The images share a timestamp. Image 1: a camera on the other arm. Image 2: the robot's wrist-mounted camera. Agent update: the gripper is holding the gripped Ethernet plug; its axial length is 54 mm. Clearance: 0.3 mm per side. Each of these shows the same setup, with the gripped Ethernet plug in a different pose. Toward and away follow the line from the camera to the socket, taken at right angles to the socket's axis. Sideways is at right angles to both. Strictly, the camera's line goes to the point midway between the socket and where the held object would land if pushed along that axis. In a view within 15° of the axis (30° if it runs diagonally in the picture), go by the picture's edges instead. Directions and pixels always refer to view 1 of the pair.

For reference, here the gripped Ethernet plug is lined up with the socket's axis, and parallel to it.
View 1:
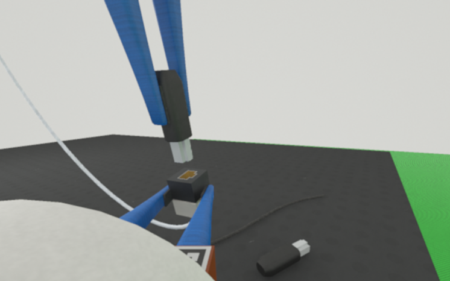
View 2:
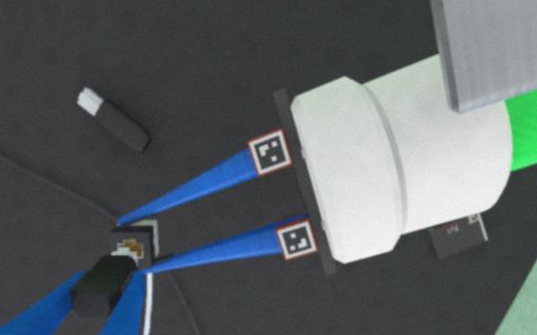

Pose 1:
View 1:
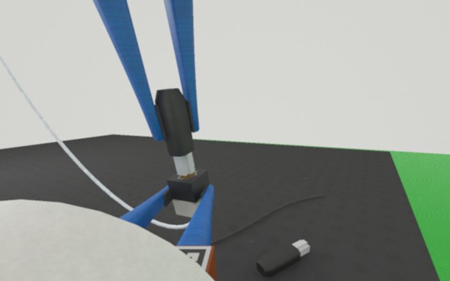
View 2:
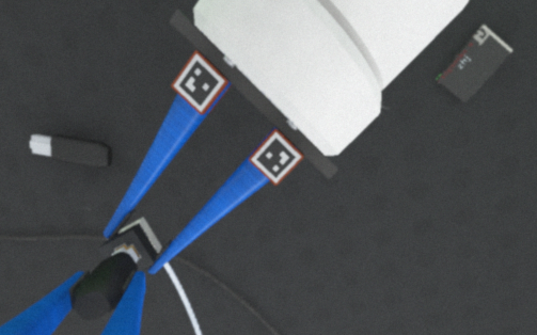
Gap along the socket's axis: 2.3 mm

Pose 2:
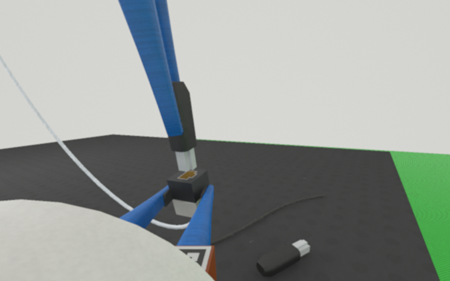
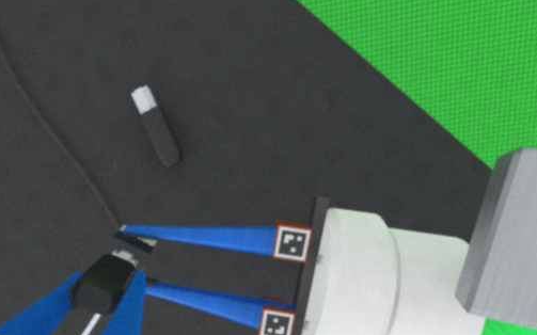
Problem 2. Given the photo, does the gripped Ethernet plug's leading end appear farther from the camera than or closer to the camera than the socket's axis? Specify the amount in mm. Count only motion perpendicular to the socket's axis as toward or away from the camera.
Closer, 1.1 mm
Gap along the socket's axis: 5.8 mm

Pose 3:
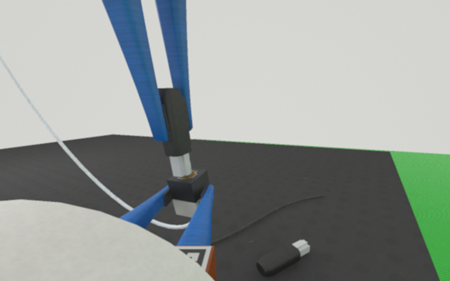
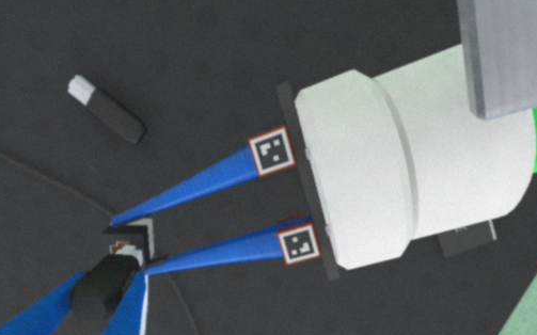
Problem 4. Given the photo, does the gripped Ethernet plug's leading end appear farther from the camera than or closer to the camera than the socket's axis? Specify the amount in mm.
Closer, 3.0 mm
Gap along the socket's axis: 3.0 mm
